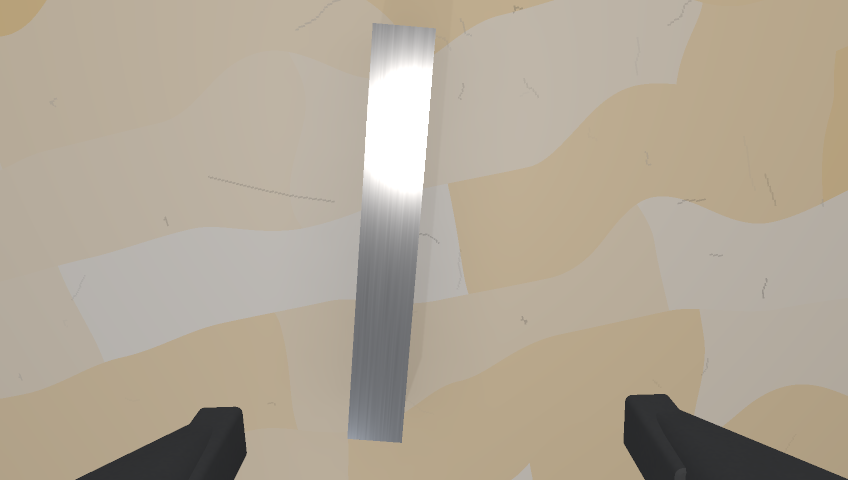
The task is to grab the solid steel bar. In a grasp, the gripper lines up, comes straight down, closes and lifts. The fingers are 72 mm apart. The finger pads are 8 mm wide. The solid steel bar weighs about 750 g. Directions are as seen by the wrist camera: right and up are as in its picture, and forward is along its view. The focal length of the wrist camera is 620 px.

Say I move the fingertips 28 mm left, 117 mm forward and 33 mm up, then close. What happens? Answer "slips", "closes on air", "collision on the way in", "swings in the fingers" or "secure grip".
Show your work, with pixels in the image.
Open fingertips: (260, 248) and (449, 242)
Their height above the table: 19 mm
Way in: clear.
The fingers overlap it by 10 mm from their tips.
Width at the pads: 21 mm
Once gripped, the pads press on it head-on.
Weight: about 750 g
Center of mass: (390, 240), 1 mm horizontally from the middle of where it's gripped
The pads can hold that.
Answer: secure grip

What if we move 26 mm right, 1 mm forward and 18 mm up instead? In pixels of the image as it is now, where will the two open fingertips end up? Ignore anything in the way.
(383, 335) and (760, 324)
